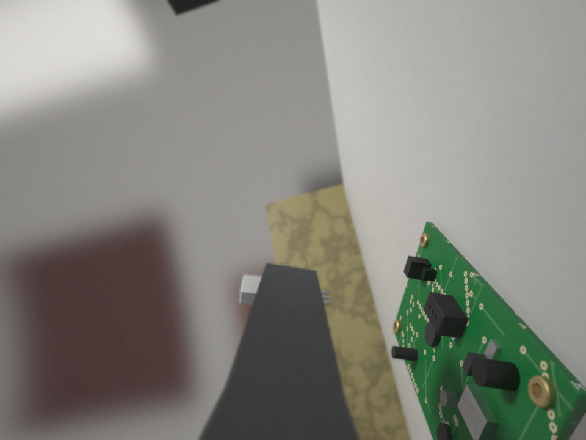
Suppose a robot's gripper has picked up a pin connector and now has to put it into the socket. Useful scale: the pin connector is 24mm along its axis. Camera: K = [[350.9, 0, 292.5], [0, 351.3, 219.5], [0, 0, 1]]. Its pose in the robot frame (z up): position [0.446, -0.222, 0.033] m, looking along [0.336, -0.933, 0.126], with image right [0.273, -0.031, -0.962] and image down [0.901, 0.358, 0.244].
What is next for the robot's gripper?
Tilt the pin connector's rear end 2 degrees toward the top of the picture and 2 degrees further from the camera, pivoting on its tip. Shift the pin connector 1 mm further from the camera. Then push it straight in.
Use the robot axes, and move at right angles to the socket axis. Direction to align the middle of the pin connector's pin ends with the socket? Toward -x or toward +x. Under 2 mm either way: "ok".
ok
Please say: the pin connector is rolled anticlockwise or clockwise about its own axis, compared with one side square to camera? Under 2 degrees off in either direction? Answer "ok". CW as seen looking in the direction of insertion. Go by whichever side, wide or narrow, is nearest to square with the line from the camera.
Clockwise
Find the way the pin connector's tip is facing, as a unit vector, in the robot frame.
[0.41, -0.05, -0.91]
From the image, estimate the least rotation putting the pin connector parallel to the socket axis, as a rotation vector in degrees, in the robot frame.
[3, 0, 1]
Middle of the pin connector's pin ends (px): [328, 298]
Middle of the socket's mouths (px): [432, 312]
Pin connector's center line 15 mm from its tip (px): [274, 292]
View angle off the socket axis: 66 degrees
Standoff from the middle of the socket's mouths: 30 mm
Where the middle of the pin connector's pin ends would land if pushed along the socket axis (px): [434, 313]
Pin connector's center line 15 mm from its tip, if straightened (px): [274, 290]
